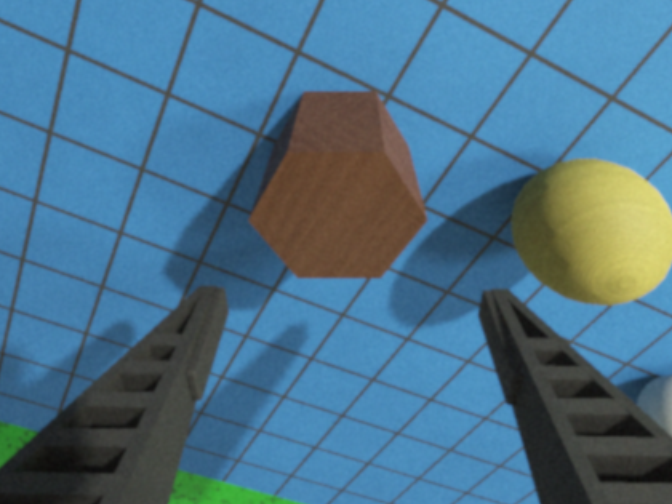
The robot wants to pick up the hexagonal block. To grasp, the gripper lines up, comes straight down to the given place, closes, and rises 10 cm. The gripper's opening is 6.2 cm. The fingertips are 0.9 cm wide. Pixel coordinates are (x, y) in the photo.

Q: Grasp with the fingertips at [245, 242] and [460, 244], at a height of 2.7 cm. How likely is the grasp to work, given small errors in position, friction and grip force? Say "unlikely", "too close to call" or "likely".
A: too close to call
